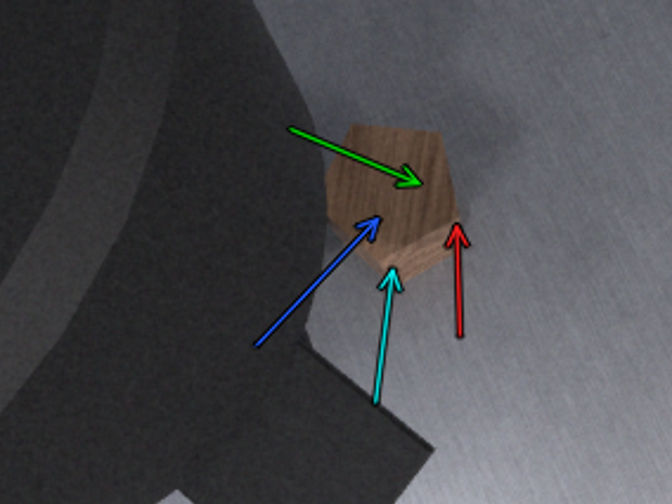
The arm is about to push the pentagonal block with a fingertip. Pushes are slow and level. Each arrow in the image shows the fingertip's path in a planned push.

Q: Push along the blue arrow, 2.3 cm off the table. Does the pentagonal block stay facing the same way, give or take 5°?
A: Yes
